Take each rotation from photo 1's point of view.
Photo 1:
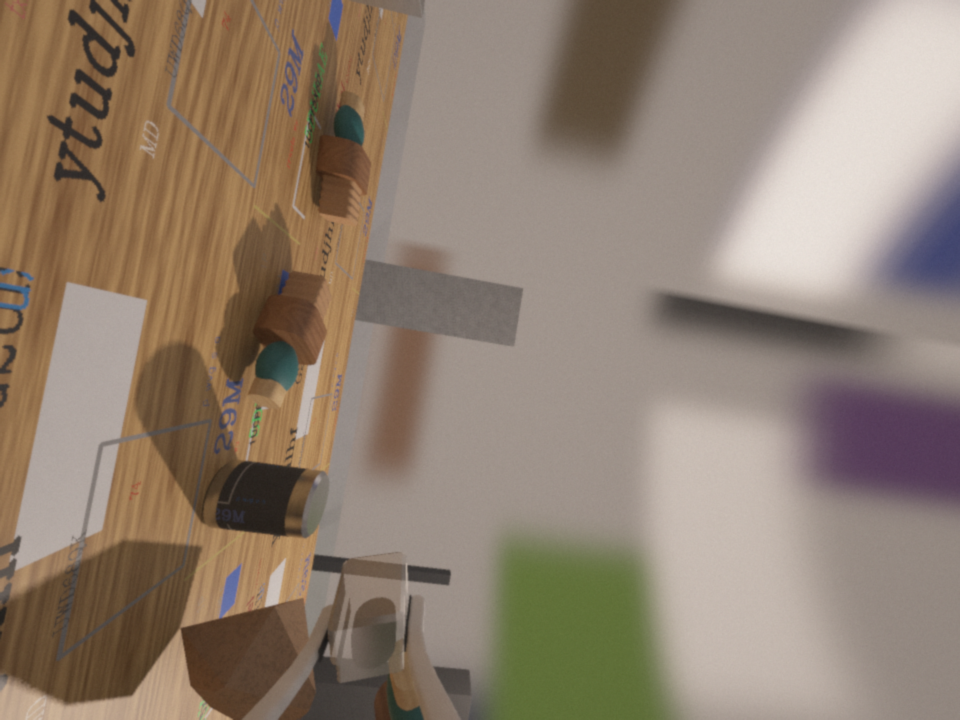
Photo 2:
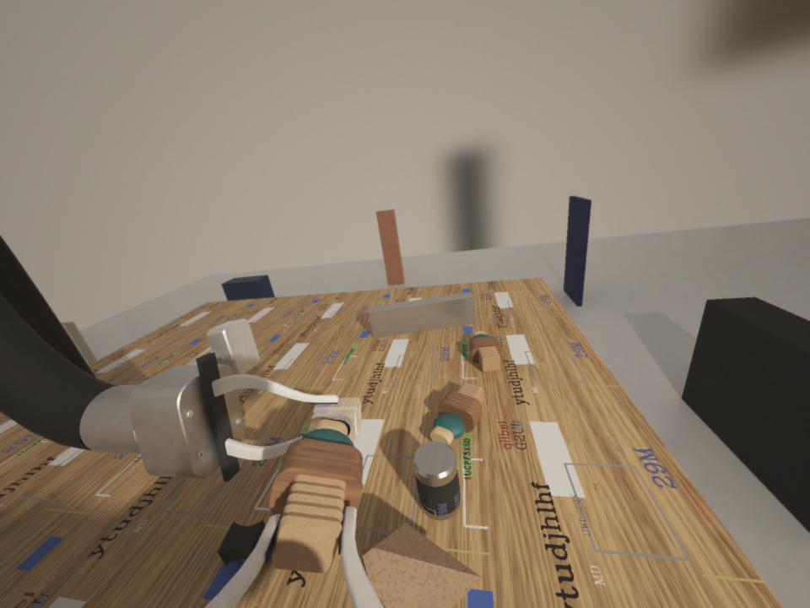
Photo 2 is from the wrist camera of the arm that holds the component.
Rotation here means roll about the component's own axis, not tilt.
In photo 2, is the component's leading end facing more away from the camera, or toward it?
away
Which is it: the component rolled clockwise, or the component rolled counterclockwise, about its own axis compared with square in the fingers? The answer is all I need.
counterclockwise
